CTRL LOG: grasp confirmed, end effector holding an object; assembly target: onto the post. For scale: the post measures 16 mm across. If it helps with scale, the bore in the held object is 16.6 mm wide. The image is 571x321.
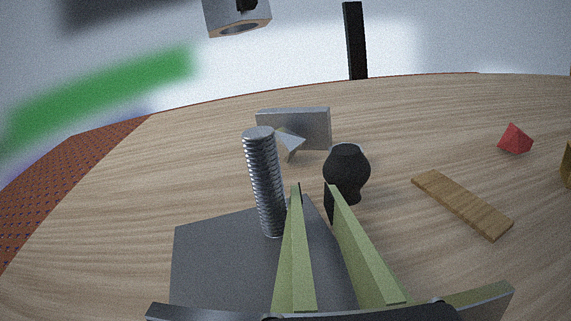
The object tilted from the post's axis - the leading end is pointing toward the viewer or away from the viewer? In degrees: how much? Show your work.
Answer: If it were straight, the object would be seen about 93° from end-on
It's seen about 100° from end-on
Its back end leans 100 - 93 = 7° away from the viewer, so its leading end points toward the viewer
Answer: toward, 7°

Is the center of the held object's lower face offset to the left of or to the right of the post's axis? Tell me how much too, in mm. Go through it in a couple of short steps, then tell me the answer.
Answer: Leading end at (239, 28), post at (257, 131)
Gap along the axis ≈ 46.1 mm
Pushed straight on, it lands at (257, 131)
Its miss has a component of 0.1 px to the right
Scale that way ≈ 2.21 px/mm
Offset = 0.1 / 2.21 = 0.0 mm
Answer: 0.0 mm
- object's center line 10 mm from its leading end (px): (234, 6)
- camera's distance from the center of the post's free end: 12.1 cm
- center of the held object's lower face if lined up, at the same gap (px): (238, 28)
